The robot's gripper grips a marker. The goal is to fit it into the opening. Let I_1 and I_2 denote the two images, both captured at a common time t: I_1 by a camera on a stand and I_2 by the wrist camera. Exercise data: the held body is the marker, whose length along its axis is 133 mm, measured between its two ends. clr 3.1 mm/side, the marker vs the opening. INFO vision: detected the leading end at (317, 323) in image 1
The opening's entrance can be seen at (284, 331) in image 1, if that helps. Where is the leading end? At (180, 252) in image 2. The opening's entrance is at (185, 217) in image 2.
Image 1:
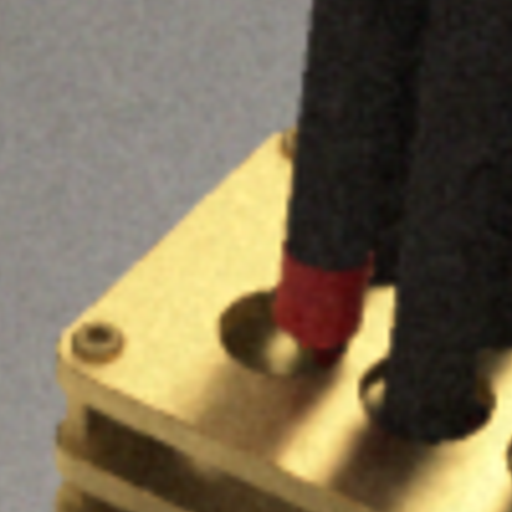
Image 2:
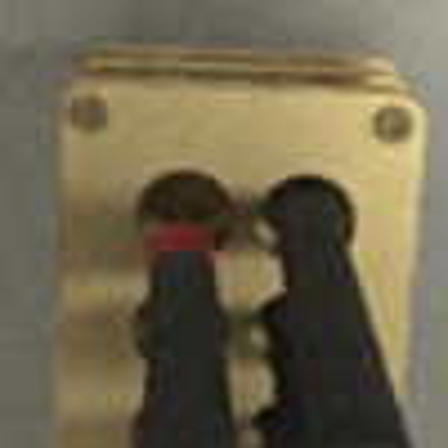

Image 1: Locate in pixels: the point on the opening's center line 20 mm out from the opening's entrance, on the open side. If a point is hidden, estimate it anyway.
(295, 212)
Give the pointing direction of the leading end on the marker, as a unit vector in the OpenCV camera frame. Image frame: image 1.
[-0.08, 0.77, 0.64]
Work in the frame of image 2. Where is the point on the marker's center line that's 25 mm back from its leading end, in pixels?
(183, 309)
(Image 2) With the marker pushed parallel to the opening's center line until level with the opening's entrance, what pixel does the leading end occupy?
(181, 243)
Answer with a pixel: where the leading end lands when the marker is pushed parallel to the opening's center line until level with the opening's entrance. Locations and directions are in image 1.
(314, 348)
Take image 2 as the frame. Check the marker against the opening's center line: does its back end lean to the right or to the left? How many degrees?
2° right
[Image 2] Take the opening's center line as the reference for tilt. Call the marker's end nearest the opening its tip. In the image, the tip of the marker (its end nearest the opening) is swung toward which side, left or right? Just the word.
left
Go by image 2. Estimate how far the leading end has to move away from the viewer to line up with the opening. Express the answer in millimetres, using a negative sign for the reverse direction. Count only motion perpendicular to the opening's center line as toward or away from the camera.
-5
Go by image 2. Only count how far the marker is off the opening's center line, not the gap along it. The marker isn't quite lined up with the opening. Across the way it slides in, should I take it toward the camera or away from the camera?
toward
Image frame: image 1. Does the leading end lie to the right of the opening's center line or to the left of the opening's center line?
right
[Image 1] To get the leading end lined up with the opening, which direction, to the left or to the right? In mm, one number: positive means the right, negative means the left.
-4
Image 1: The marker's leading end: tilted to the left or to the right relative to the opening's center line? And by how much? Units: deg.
2° left
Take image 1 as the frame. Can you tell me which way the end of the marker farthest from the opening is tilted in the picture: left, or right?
Right
